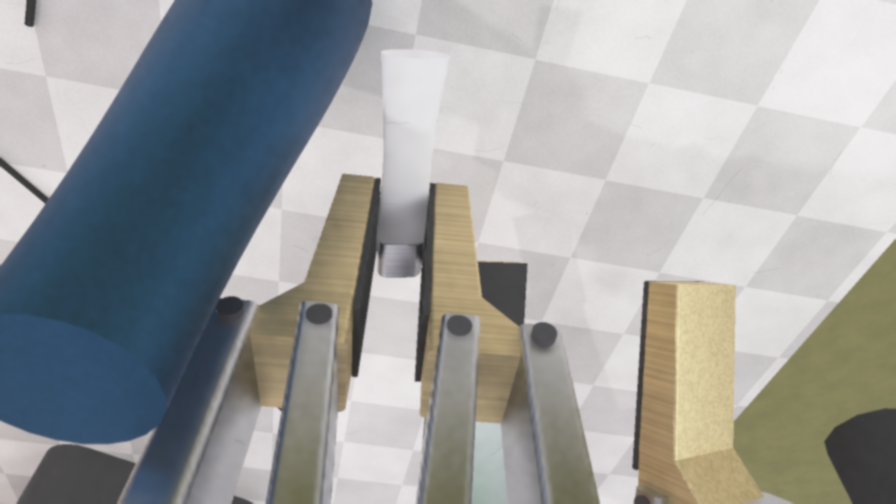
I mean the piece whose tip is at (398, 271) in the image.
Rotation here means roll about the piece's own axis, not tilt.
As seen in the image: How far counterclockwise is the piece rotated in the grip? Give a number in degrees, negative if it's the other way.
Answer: +8
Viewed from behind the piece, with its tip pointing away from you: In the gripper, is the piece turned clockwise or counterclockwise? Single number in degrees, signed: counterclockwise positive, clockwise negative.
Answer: +8
